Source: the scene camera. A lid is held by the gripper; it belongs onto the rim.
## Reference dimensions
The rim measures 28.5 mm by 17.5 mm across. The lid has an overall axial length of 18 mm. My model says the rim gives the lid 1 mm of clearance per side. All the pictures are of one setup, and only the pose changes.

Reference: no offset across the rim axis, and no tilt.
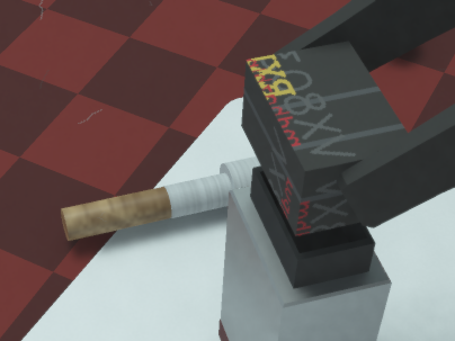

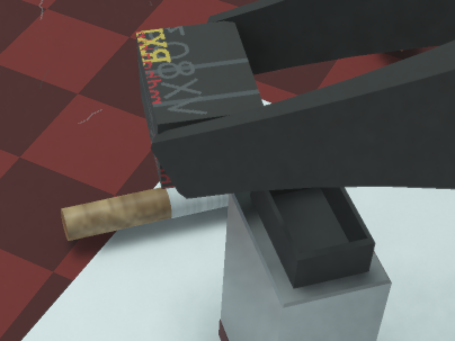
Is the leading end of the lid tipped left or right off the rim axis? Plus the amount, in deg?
right, 3 degrees
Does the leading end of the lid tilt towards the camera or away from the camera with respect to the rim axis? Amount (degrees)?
towards, 3 degrees
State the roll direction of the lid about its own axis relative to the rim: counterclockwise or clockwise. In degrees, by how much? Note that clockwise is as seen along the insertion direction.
clockwise, 7 degrees

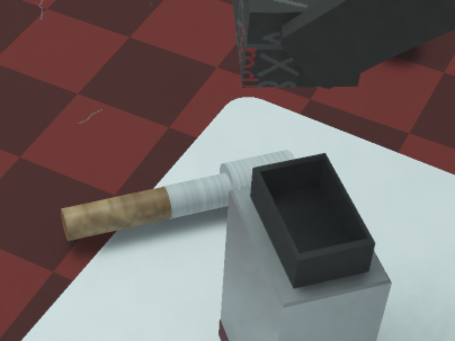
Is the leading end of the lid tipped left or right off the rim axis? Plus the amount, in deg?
left, 1 degree
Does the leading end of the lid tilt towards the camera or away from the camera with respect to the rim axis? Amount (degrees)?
away, 2 degrees
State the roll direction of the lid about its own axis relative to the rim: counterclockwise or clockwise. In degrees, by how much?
clockwise, 14 degrees

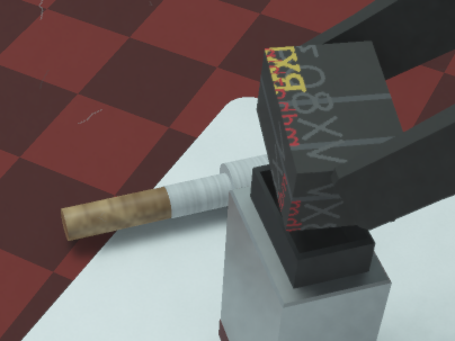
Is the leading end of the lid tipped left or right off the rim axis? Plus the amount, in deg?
left, 2 degrees
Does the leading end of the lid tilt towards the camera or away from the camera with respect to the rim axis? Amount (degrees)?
away, 5 degrees
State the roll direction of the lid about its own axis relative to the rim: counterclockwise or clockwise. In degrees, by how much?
clockwise, 9 degrees

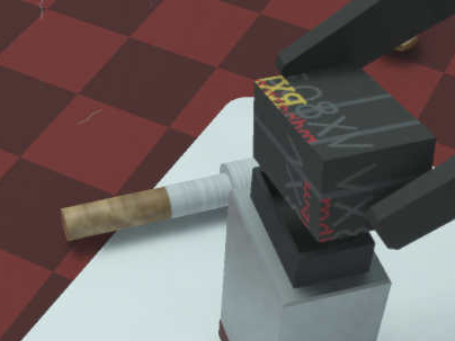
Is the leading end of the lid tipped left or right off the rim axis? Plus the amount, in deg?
right, 5 degrees
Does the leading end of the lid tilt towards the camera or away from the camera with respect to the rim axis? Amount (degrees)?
towards, 12 degrees
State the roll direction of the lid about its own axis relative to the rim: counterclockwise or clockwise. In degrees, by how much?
counterclockwise, 2 degrees
